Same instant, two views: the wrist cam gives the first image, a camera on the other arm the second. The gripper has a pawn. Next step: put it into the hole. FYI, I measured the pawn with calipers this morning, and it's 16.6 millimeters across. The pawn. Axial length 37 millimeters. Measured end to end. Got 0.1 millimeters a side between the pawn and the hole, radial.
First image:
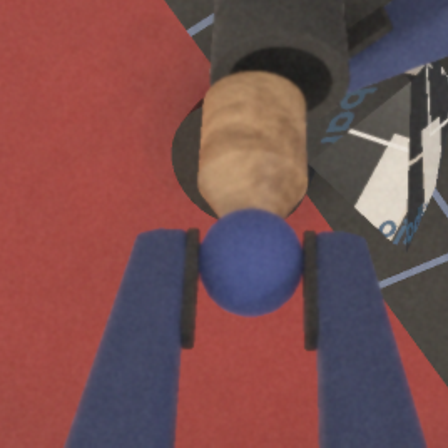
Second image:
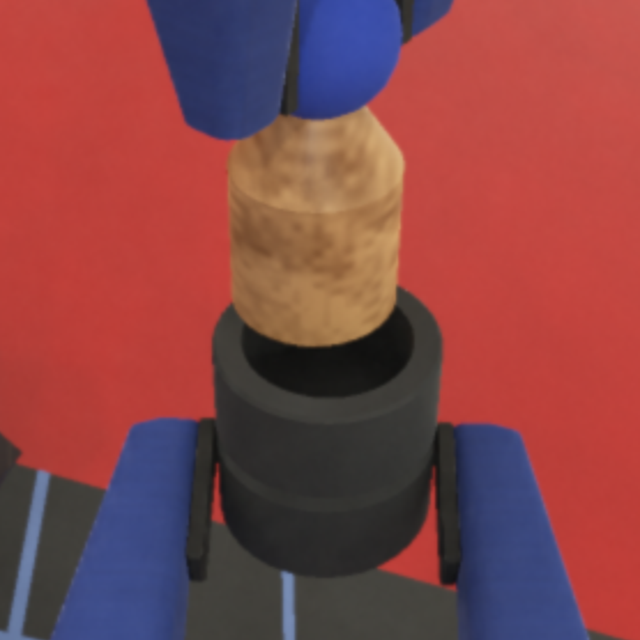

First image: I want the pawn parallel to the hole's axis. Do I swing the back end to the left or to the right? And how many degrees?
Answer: 0°

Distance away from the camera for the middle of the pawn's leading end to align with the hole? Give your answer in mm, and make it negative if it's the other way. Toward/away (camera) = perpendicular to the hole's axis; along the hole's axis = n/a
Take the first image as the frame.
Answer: -5

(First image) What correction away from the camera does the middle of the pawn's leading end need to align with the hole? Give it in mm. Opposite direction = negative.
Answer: -5
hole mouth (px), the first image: (279, 83)
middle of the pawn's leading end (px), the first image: (254, 104)
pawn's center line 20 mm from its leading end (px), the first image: (252, 205)
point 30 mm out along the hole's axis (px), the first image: (281, 245)
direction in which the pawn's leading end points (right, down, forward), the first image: [0.00, -0.71, 0.70]
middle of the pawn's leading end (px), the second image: (314, 294)
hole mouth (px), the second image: (327, 337)
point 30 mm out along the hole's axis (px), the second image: (332, 66)
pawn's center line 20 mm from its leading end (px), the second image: (316, 126)
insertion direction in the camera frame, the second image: [-0.03, 0.82, 0.57]
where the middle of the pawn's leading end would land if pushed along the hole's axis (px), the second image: (313, 296)
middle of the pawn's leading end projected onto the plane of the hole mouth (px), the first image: (254, 103)
